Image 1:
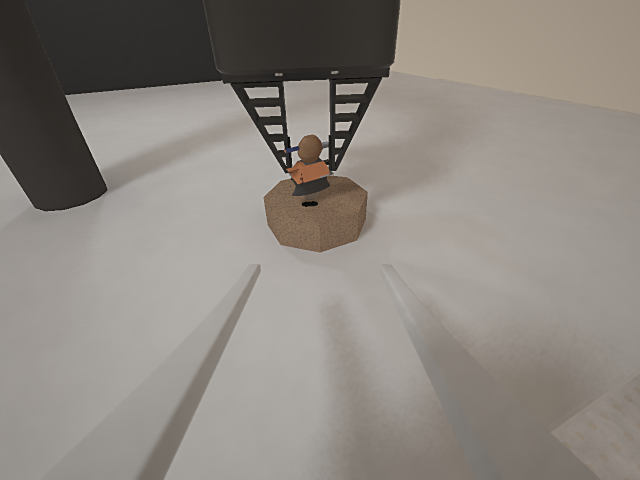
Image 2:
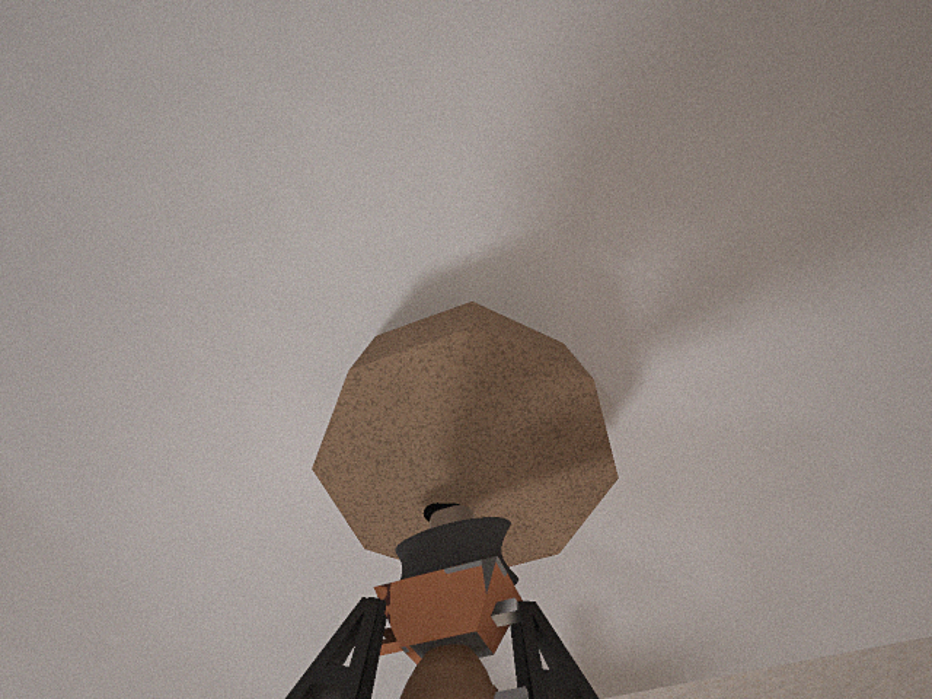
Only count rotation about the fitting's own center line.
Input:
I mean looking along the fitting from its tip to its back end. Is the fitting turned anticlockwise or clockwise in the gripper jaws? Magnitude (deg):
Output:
24° clockwise
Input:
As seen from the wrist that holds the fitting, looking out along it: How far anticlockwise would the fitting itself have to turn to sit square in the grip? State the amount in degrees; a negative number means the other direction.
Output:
-24
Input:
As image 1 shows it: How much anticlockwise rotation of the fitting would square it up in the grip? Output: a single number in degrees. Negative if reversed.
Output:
-24
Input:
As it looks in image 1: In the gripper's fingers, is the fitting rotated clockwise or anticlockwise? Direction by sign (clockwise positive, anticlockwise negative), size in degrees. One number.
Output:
-24
